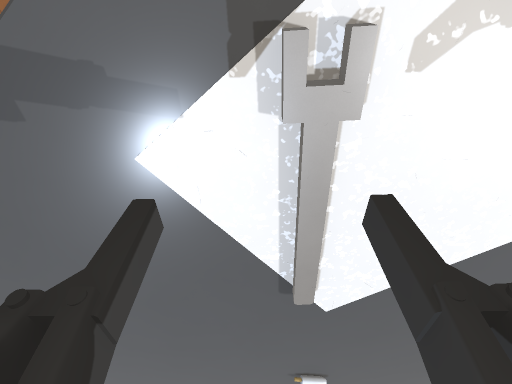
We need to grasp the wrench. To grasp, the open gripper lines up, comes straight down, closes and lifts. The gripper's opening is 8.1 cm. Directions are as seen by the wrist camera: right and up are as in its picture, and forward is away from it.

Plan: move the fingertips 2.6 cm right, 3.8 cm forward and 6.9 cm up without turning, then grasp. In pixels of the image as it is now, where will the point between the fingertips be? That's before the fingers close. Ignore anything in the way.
(308, 77)

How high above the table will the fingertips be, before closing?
0.4 cm

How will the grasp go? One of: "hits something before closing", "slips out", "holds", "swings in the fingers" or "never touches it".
swings in the fingers

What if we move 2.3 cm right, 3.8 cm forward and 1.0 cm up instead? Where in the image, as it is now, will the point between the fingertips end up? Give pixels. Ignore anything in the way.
(303, 188)

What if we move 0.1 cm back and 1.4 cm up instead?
(261, 177)

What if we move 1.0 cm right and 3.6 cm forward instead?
(279, 207)

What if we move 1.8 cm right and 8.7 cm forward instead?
(283, 203)

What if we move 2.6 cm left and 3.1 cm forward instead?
(209, 207)

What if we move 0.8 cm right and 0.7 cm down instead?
(282, 230)

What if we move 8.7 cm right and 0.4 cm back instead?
(490, 213)

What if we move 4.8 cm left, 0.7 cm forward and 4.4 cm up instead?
(147, 106)
